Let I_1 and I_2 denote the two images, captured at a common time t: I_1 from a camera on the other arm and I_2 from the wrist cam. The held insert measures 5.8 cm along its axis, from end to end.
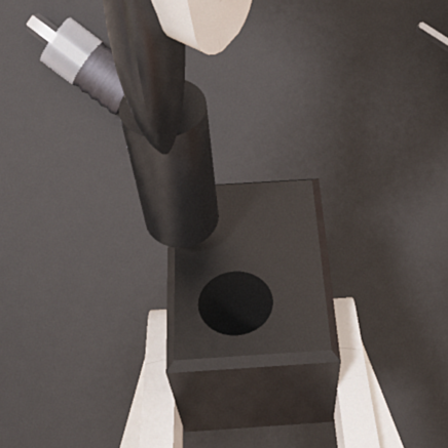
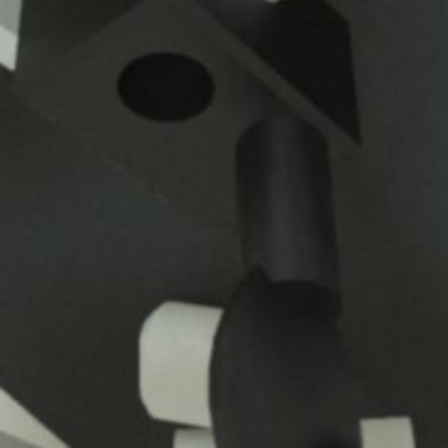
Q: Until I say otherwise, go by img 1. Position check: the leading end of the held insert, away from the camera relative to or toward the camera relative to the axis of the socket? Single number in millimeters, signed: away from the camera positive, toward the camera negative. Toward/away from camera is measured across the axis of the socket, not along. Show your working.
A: Img 1: tip at (182, 220), socket at (235, 302)
Img 2: tip at (281, 147), socket at (166, 88)
Let g be the gap along the axis, d the offset away from img 1's camera, and s the offset to the right in img 1
s ≈ -6.1 mm
In img 1 it looks 13.9 mm out along the axis: 0.52 g + 0.86 d + 0.04 s = 13.9
In img 2 it looks 14.0 mm across the axis (right is positive): 0.77 d - 0.63 s = 14.0
Solving: g = 5.4 mm, d = 13.2 mm
Answer: +13.2
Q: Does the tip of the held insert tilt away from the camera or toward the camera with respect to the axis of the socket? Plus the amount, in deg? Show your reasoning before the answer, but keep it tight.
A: Tip at (182, 220)
30 mm back along its center line: (156, 70)
If it were straight, that would be at (153, 73)
The difference has a component of 2.6 px away from the camera
At about 5.55 px/mm, that's 2.6 / 5.55 = 0.5 mm
Its rear end leans asin(0.5 / 30) = 1° that way, so its tip points toward the camera
Answer: toward, 1 degree
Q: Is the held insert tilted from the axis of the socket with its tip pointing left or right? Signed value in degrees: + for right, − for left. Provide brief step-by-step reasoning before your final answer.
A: Tip at (182, 220)
30 mm back along its center line: (156, 70)
If it were straight, that would be at (153, 73)
The difference has a component of 3.7 px right
At about 8.15 px/mm, that's 3.7 / 8.15 = 0.5 mm
Its rear end leans asin(0.5 / 30) = 1° that way, so its tip points left
Answer: -1
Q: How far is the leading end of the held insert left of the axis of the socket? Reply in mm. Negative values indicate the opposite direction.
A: +6.1
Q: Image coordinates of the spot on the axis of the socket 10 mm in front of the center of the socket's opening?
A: (231, 267)
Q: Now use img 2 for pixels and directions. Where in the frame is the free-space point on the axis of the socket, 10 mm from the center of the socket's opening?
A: (165, 149)
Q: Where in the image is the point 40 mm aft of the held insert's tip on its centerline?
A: (298, 434)
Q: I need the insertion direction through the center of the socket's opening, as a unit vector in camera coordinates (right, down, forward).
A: [-0.07, -0.82, 0.57]
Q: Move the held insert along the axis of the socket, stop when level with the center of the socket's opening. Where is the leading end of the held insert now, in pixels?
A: (279, 113)
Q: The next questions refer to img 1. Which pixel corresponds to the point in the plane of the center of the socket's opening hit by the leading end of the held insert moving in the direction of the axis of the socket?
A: (186, 241)
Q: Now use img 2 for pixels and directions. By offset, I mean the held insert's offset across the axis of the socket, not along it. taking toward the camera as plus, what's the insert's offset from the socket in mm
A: -4.4 mm
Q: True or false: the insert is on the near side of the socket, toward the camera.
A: False
